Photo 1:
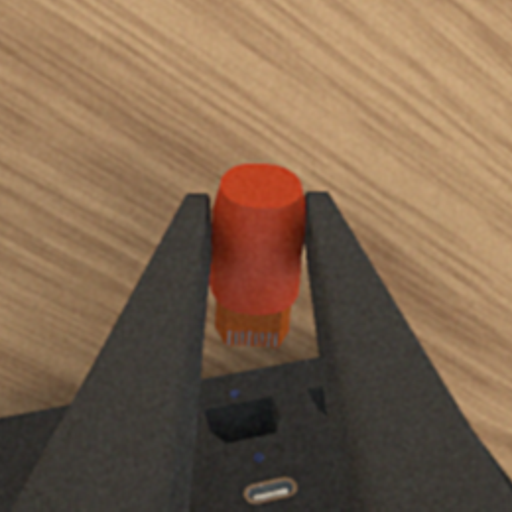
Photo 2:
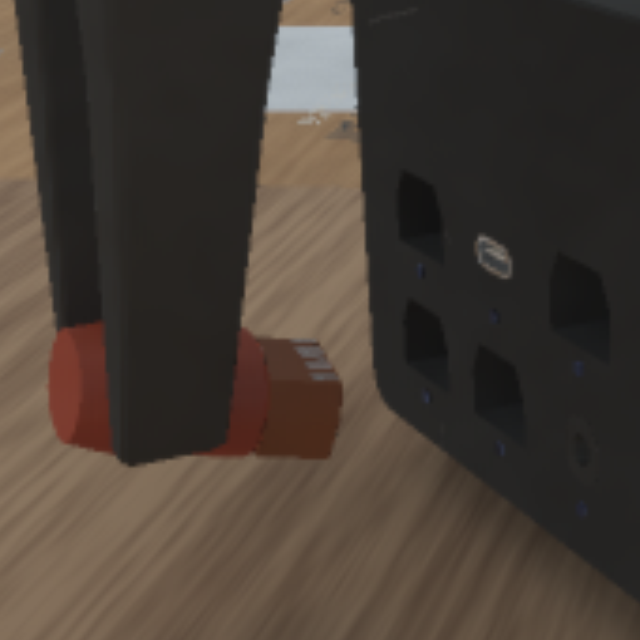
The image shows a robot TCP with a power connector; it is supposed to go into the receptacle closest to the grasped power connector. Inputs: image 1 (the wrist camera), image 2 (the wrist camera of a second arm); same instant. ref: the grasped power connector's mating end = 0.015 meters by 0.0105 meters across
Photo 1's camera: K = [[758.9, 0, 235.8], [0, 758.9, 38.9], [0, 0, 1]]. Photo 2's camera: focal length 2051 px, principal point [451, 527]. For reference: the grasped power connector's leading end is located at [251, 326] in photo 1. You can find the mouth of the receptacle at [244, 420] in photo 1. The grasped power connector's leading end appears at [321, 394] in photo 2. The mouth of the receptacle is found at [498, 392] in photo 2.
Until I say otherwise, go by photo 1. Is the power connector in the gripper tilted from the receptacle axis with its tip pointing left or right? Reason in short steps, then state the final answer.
Tip at [251, 326]
30 mm back along its center line: [259, 206]
If it were straight, that would be at [248, 188]
The difference has a component of 10.6 px right
At about 5.3 px/mm, that's 10.6 / 5.3 = 2.0 mm
Its rear end leans asin(2.0 / 30) = 4° that way, so its tip points left
Answer: left
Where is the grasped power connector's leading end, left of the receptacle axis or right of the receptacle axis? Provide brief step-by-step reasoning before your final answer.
Tip at [251, 326], receptacle at [244, 420]
Gap along the axis ≈ 25.6 mm
Pushed straight in, it lands at [254, 434]
Its miss has a component of 9.6 px right
Scale that way ≈ 4.71 px/mm
Offset = 9.6 / 4.71 = 2.0 mm
Answer: right
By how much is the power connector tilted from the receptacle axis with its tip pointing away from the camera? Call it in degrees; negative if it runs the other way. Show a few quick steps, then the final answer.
If it were straight, the power connector would be seen about 56° from end-on
It's seen about 44° from end-on
Its rear end leans 56 - 44 = 12° toward the camera, so its tip points away from the camera
Answer: 12
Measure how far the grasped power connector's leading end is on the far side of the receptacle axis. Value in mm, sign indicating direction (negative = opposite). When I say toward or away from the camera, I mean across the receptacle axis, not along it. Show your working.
Photo 1: tip at [251, 326], receptacle at [244, 420]
Photo 2: tip at [321, 394], receptacle at [498, 392]
Let g be the gap along the axis, d the offset away from photo 1's camera, and s the offset to the right in photo 1
s ≈ 2.0 mm
In photo 1 it looks 16.9 mm out along the axis: 0.77 g + 0.64 d = 16.9
In photo 2 it looks -4.6 mm across the axis (down is positive): 0.8 d - 0.6 s = -4.6
Solving: g = 25.5 mm, d = -4.2 mm
Answer: -4.2
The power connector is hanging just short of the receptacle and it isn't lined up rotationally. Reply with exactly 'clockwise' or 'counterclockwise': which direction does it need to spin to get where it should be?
counterclockwise
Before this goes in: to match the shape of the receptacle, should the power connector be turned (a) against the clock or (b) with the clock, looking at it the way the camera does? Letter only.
a
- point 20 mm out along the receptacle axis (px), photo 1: [242, 338]
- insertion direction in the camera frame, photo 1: [0.03, 0.97, 0.23]
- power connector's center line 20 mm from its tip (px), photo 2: [178, 389]
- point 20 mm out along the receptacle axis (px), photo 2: [365, 420]
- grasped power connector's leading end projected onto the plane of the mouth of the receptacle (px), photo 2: [493, 359]
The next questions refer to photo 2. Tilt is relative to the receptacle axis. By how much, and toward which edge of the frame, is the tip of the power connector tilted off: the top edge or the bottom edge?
12° toward the bottom edge
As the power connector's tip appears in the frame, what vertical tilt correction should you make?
Tip tilted up
